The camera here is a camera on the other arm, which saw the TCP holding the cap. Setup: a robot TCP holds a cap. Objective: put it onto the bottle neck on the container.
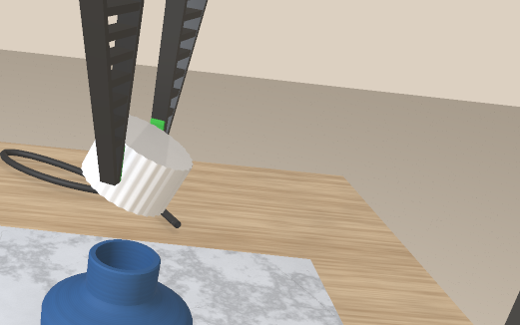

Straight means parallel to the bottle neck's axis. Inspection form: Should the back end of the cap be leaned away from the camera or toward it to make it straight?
The back end should be leaned 3° away from the camera.

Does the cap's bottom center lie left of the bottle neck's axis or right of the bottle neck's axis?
Left

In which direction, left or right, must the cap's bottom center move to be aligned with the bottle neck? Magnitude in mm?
Right, 5 mm

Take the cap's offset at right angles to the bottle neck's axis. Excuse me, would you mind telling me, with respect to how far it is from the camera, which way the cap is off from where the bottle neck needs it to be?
Too near the camera
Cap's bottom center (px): (123, 186)
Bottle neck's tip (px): (125, 255)
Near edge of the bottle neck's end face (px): (123, 272)
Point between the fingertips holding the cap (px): (134, 165)
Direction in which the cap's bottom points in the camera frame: [-0.47, 0.75, 0.46]
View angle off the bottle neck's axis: 62°
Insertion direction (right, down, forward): [-0.12, 0.89, 0.45]
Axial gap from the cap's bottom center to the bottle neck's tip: 41 mm
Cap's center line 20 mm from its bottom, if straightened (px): (128, 143)
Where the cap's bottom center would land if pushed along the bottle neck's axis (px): (113, 266)
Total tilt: 22°
